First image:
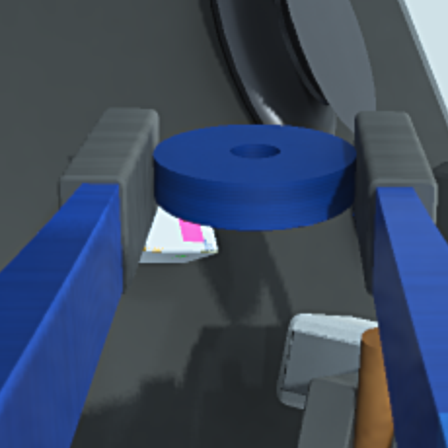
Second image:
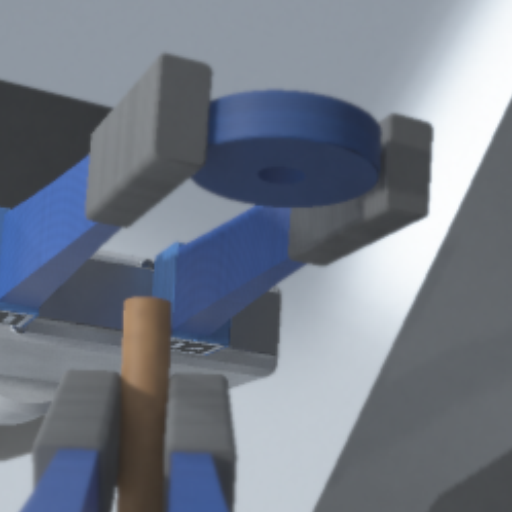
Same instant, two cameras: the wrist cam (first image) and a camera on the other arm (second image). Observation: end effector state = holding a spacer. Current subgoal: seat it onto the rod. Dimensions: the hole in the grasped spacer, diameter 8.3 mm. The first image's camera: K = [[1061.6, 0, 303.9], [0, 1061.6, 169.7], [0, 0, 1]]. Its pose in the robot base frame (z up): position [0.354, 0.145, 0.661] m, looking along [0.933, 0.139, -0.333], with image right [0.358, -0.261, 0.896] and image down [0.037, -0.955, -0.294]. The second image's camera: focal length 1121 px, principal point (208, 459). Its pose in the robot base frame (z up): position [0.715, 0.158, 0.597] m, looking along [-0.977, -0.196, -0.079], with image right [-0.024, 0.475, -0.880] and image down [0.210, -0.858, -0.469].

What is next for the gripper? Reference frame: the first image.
Swing the spacer's rear end 3° towards the camera, pivoting on its leading end. Move the spacer 23 mm right. Then guide it straight on.
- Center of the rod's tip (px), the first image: (383, 338)
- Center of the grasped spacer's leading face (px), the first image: (255, 195)
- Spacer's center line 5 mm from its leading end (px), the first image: (255, 166)
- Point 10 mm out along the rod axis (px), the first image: (387, 286)
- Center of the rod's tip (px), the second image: (148, 303)
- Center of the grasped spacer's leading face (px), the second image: (281, 175)
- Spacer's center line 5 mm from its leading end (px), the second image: (283, 147)
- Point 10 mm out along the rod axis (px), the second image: (150, 244)
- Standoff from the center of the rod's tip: 26 mm
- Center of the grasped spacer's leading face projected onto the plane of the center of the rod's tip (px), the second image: (278, 320)
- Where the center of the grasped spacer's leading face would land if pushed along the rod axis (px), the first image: (251, 330)
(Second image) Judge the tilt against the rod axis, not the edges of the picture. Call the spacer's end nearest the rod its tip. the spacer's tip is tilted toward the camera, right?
no
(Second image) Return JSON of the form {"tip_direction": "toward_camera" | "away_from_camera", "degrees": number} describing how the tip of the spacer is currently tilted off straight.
{"tip_direction": "away_from_camera", "degrees": 2}
